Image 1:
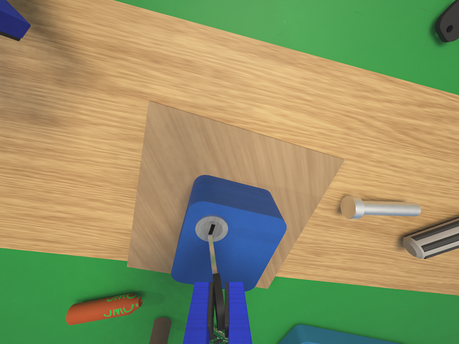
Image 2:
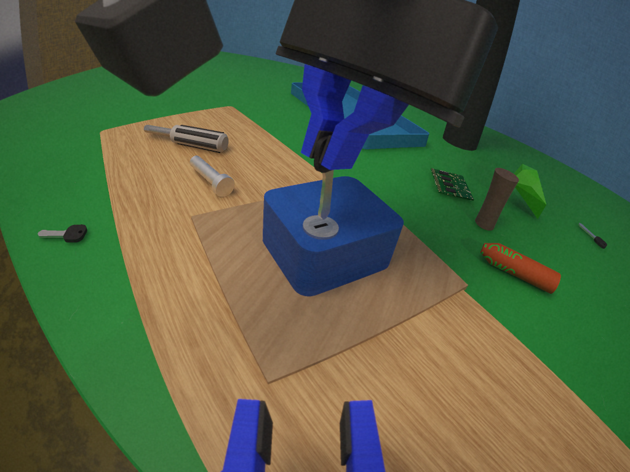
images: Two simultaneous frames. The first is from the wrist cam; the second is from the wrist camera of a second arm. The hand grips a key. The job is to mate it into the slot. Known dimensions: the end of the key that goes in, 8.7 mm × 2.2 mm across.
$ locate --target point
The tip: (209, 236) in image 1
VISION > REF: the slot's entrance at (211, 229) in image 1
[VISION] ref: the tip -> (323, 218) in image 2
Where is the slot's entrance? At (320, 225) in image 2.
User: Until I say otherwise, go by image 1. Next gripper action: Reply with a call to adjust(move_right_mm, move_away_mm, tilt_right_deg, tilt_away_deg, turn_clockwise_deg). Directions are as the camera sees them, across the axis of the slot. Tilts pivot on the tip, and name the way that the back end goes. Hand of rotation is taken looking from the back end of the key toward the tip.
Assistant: adjust(1.1, 0.2, -7, -2, 17)
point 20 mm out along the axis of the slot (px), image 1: (211, 253)
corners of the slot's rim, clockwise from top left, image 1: (211, 223), (215, 224), (211, 235), (208, 234)
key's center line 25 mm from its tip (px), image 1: (214, 270)
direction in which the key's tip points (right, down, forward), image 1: [-0.17, -0.46, 0.87]
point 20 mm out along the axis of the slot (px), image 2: (325, 198)
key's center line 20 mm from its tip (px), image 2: (325, 187)
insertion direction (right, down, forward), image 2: [-0.12, 0.77, 0.63]
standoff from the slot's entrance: 6 mm
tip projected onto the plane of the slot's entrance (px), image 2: (321, 226)
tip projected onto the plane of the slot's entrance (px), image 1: (210, 229)
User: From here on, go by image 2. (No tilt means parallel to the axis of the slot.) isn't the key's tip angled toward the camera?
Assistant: yes
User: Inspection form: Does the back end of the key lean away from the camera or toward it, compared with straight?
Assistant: The back end leans 6° away from the camera.
